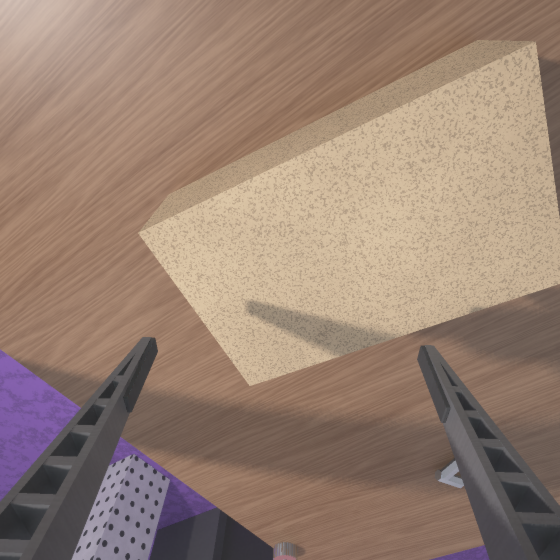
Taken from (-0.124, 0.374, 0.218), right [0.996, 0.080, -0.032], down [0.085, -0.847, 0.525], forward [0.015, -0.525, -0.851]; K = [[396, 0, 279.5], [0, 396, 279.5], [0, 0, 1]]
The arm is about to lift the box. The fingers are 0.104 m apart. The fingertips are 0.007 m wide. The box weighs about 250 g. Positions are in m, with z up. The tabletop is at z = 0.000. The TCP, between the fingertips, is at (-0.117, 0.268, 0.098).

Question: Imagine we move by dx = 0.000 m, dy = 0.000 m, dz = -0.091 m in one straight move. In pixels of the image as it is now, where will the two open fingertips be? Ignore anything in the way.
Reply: (202, 243) and (377, 247)

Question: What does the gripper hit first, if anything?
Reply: The box

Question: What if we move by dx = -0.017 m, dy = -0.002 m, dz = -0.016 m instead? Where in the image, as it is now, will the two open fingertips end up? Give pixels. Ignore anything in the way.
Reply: (129, 321) and (368, 328)

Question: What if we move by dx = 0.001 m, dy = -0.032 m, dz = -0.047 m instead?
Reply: (188, 332) and (381, 337)

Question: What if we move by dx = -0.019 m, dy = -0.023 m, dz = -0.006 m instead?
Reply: (123, 371) and (358, 378)

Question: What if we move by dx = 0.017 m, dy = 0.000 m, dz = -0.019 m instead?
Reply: (209, 318) and (445, 325)
